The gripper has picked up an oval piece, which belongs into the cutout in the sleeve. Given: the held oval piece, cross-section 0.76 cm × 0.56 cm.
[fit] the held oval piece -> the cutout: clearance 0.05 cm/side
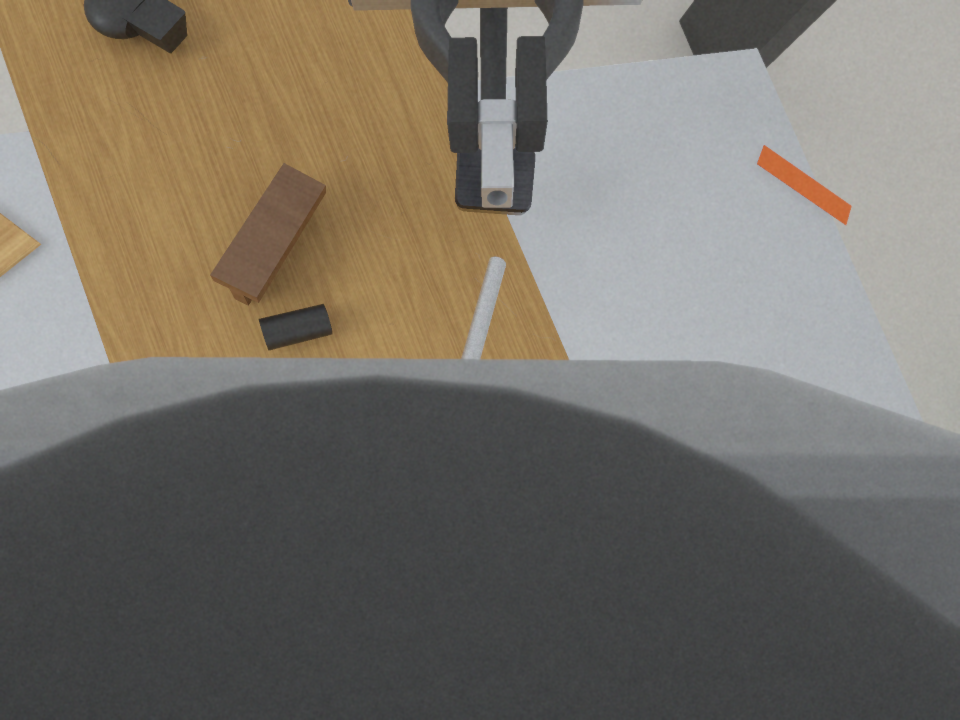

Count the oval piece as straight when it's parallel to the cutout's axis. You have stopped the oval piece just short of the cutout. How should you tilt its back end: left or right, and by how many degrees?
Right, 15°

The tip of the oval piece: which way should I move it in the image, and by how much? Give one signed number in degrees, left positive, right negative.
15°

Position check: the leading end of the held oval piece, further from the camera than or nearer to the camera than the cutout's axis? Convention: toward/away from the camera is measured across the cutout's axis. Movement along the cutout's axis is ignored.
further

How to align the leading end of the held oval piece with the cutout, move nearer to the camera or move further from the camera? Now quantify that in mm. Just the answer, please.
nearer, 3.8 mm

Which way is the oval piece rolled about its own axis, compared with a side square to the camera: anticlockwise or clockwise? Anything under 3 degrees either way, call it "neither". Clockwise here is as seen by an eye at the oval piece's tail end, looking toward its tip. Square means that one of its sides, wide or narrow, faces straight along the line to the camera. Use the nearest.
anticlockwise

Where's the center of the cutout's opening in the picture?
(497, 198)

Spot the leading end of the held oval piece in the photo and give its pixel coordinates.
(497, 262)

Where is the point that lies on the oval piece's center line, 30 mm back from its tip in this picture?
(473, 349)

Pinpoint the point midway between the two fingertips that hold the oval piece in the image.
(459, 398)

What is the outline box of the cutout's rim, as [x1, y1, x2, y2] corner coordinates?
[487, 190, 507, 205]

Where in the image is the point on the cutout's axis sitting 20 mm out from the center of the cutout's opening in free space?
(497, 255)

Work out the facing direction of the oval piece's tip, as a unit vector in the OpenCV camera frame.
[0.26, -0.94, 0.21]

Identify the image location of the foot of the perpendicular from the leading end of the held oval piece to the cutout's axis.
(497, 256)

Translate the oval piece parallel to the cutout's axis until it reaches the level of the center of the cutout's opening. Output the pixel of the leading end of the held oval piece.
(497, 204)
